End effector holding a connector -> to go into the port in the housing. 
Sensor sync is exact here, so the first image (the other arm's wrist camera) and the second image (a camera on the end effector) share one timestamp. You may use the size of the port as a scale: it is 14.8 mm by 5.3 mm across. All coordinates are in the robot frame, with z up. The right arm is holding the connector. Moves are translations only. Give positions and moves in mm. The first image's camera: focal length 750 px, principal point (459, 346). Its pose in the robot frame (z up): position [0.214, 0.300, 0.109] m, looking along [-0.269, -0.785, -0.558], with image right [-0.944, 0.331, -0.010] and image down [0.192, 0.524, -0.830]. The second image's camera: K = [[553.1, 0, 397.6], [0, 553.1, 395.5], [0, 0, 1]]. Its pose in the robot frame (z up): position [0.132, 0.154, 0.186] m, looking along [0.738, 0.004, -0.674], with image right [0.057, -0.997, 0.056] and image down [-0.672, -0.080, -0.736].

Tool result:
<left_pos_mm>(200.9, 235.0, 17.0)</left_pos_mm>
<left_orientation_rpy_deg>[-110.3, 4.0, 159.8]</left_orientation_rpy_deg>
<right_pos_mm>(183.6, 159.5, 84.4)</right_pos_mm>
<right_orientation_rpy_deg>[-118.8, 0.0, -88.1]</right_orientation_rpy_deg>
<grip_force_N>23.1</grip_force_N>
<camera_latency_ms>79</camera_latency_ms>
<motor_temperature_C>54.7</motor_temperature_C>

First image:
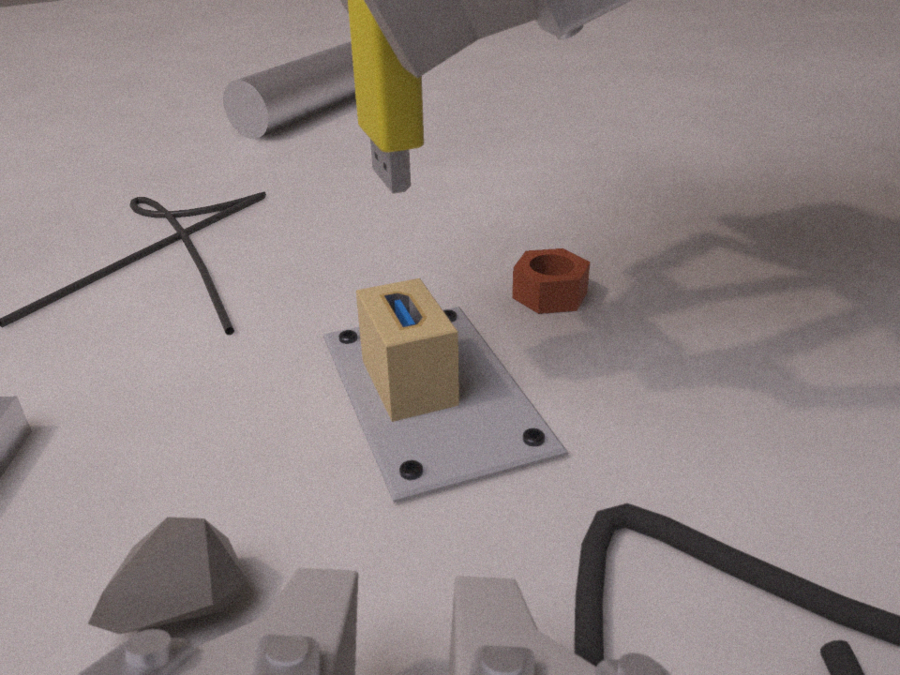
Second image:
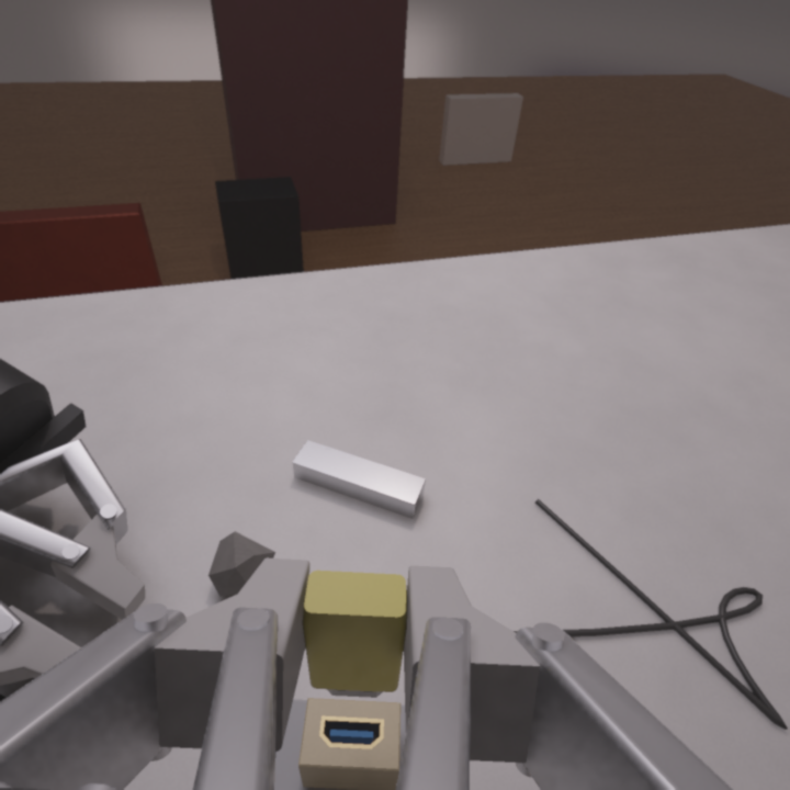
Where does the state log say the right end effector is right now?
(183.6, 159.5, 84.4)
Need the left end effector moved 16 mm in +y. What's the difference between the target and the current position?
(0.0, 16.0, 0.0)
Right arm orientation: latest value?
[-118.8, 0.0, -88.1]
